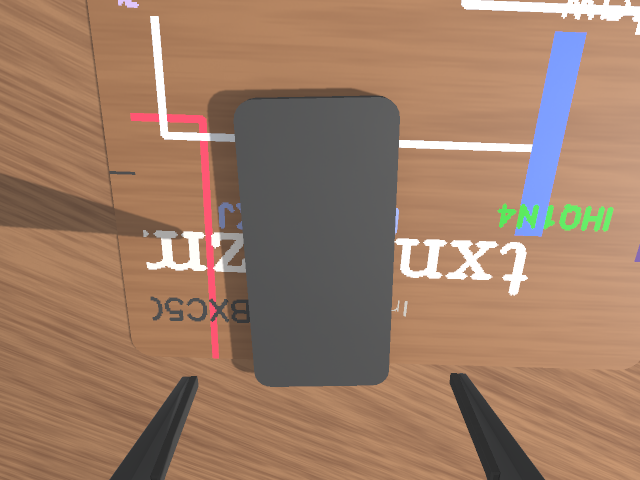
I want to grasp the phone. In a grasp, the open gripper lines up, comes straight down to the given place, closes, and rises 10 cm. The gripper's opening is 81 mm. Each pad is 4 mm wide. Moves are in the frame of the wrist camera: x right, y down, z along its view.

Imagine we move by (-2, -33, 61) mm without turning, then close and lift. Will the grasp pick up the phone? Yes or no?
Yes
